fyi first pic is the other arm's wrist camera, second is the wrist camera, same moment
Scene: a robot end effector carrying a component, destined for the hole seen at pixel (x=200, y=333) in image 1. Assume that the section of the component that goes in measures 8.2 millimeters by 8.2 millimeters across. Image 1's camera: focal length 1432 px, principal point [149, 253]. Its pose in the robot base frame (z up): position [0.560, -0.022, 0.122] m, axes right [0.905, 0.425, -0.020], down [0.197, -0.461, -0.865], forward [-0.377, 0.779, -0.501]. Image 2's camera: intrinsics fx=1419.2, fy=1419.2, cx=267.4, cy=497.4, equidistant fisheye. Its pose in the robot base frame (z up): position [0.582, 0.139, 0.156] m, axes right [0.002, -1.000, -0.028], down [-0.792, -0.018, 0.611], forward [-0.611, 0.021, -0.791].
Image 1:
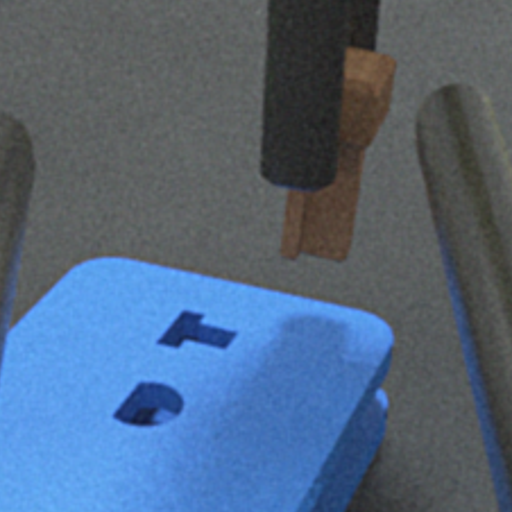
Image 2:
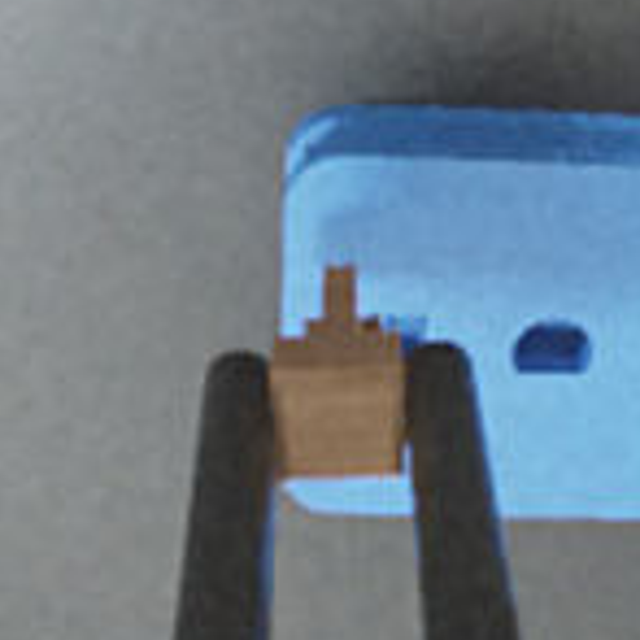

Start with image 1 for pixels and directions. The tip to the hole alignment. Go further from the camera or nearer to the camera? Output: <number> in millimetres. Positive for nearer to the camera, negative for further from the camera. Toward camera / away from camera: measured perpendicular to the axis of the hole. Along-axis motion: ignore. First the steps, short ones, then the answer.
Image 1: tip at [317, 252], hole at [200, 333]
Image 2: tip at [341, 298], hole at [403, 350]
Let g be the gap along the axis, d the offset away from image 1's camera, and s the offset to the right in image 1
s ≈ 15.3 mm
In image 1 it looks 10.7 mm out along the axis: 0.84 g + 0.55 d - 0.03 s = 10.7
In image 2 it looks -5.9 mm across the axis (right is positive): -0.97 d - 0.22 s = -5.9
Solving: g = 11.6 mm, d = 2.6 mm
So: +2.6
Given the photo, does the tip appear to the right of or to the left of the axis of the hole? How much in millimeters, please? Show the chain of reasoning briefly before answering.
Tip at [317, 252], hole at [200, 333]
Gap along the axis ≈ 11.6 mm
Pushed straight in, it lands at [313, 325]
Its miss has a component of 112.8 px to the right
Scale that way ≈ 7.37 px/mm
Offset = 112.8 / 7.37 = 15.3 mm
So: Right, 15.3 mm
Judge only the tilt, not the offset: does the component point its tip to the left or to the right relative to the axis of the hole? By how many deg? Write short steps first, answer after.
Tip at [317, 252]
10 mm back along its center line: [326, 185]
If it were straight, that would be at [319, 185]
The difference has a component of 6.1 px to the right
At about 7.81 px/mm, that's 6.1 / 7.81 = 0.8 mm
Its tail end leans asin(0.8 / 10) = 5° that way, so its tip points to the left
So: Left, 5°
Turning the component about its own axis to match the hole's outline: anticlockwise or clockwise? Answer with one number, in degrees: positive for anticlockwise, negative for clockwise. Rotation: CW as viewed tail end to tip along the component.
-5
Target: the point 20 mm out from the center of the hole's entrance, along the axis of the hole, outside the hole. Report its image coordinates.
[200, 203]
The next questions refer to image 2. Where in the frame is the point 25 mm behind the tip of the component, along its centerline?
[339, 418]
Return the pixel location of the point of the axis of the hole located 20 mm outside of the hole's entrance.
[413, 450]
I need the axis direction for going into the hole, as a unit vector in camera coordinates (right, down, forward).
[0.03, -0.61, 0.79]
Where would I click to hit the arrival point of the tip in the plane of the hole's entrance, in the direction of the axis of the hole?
[339, 246]
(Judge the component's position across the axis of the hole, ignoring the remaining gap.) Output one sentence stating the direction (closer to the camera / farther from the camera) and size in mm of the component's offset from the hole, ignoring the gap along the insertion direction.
The component is 14.1 mm closer to the camera.
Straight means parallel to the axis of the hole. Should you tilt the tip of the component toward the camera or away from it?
toward
